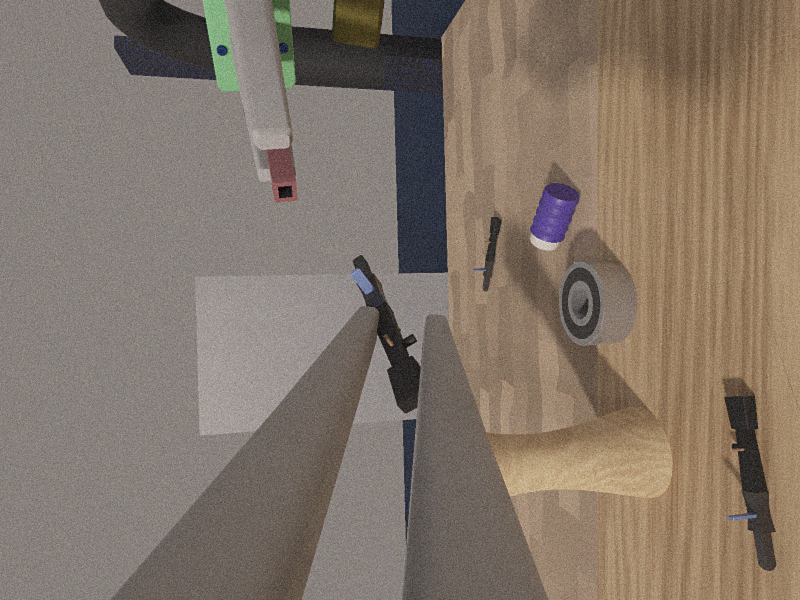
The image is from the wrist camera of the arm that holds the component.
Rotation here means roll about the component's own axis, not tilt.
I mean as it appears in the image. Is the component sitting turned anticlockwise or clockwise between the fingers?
anticlockwise

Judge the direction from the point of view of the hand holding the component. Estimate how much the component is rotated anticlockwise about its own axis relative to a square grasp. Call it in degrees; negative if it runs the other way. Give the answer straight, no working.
+30

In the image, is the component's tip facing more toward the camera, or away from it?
away
